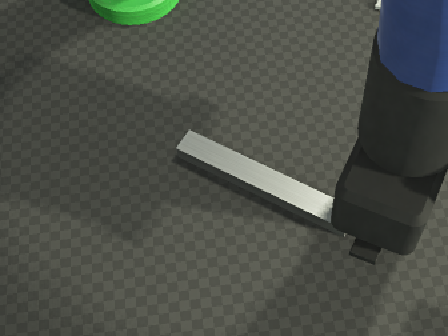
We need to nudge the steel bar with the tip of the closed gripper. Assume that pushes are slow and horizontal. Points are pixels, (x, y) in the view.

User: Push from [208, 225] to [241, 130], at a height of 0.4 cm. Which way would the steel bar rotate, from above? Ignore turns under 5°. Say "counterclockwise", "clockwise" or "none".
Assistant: clockwise
